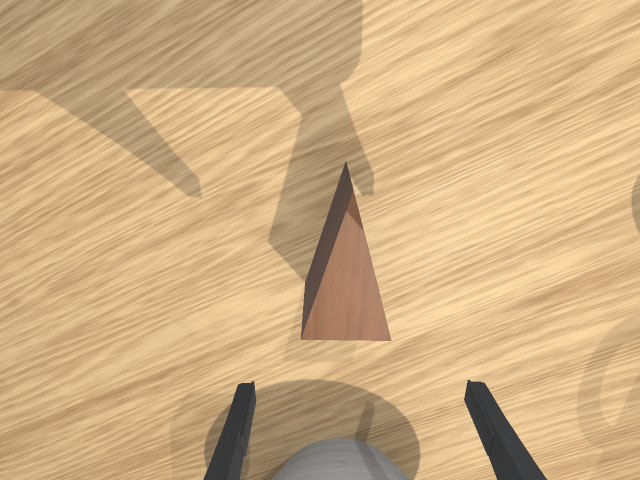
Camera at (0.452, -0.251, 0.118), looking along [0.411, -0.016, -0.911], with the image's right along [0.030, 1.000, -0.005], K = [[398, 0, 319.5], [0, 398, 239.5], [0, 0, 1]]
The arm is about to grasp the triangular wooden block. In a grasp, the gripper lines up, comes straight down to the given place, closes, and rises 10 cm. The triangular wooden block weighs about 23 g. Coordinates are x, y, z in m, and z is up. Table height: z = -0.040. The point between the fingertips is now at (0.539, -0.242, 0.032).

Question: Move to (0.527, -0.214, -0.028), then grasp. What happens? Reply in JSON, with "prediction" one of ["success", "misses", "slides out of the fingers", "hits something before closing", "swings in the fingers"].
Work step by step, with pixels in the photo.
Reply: Open fingertips: (342, 257) and (489, 255)
Their height above the table: 0.012 m
Way in: a finger hits the triangular wooden block at (344, 303).
Answer: {"prediction": "hits something before closing"}

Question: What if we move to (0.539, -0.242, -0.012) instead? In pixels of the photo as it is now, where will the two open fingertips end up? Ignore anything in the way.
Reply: (272, 304) and (427, 303)

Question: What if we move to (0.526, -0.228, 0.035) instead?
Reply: (303, 362) and (529, 361)

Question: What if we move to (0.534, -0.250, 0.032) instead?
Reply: (226, 379) and (439, 378)
